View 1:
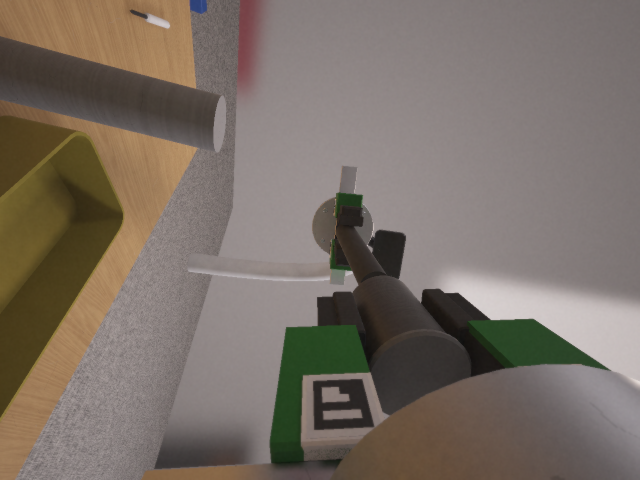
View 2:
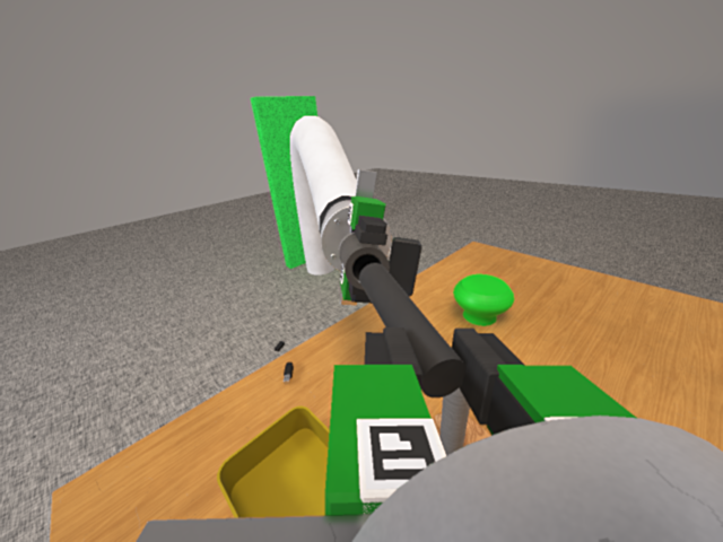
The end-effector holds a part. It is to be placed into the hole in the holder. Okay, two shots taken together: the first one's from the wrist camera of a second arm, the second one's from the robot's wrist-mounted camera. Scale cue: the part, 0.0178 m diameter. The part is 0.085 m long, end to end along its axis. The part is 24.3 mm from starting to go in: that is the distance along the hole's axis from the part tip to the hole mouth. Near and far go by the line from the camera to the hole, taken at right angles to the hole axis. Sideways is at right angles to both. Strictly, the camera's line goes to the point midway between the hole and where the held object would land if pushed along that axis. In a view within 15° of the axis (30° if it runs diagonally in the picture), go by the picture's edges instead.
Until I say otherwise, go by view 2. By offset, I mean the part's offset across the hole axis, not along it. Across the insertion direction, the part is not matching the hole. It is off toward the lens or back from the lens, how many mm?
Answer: Toward the lens, 3.4 mm.
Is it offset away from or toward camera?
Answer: Toward
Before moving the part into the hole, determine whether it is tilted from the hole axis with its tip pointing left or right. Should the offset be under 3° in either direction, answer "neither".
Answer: left
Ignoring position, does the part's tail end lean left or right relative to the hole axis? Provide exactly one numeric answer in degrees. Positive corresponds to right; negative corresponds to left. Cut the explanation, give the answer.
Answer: 4
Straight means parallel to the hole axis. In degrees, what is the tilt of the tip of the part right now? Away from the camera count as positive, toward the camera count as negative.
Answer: -7°
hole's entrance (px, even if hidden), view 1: [380, 305]
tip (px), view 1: [374, 284]
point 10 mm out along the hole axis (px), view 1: [375, 295]
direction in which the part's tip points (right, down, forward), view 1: [0.11, 0.39, -0.91]
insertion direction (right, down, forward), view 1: [0.04, 0.27, -0.96]
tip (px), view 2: [373, 276]
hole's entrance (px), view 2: [367, 269]
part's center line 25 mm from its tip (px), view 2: [387, 296]
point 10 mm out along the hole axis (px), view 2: [369, 274]
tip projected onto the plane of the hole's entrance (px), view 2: [367, 264]
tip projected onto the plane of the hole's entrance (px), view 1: [387, 306]
